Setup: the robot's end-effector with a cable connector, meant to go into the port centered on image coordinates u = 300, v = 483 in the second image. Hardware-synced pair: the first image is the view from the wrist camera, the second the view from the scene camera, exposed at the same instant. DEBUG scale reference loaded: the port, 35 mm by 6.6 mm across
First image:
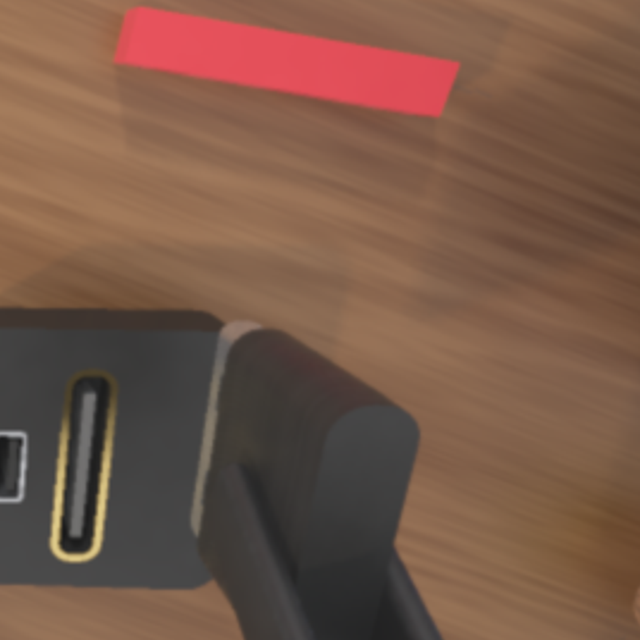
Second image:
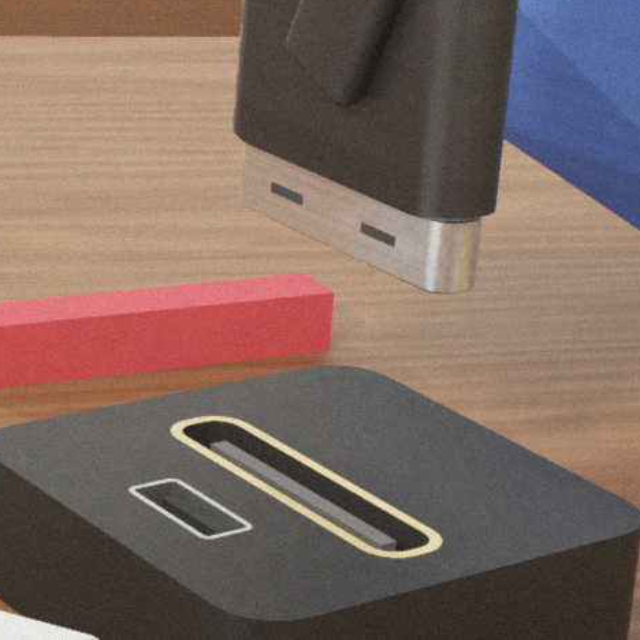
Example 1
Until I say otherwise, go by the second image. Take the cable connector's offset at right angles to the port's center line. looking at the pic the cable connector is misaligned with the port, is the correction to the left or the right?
to the left

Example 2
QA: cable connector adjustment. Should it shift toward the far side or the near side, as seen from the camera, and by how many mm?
Near side, 21.9 mm

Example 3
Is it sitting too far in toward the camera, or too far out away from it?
Too far out away from it
